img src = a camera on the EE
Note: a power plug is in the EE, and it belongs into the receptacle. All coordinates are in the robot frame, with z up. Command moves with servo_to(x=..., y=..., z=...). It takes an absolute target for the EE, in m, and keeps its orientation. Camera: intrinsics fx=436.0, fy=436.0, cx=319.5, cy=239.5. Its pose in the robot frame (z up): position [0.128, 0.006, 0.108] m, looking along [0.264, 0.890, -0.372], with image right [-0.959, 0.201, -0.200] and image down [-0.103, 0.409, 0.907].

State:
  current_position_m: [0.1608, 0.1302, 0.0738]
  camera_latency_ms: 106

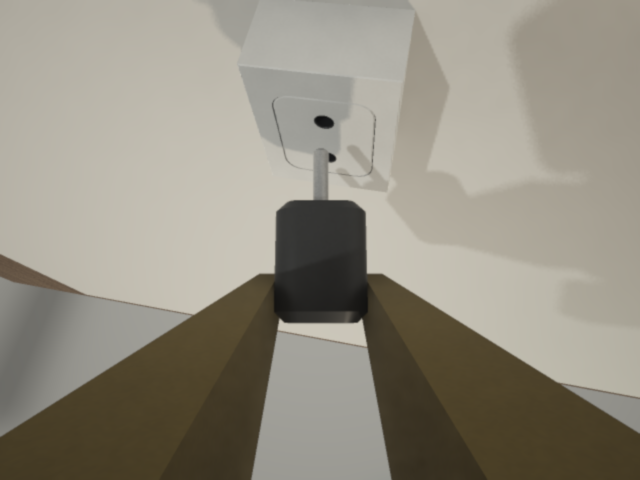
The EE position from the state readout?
[0.1608, 0.1302, 0.0738]

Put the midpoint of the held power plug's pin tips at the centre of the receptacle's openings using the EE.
servo_to(x=0.1617, y=0.1328, z=0.0637)

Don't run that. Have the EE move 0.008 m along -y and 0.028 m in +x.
servo_to(x=0.1888, y=0.1222, z=0.0738)
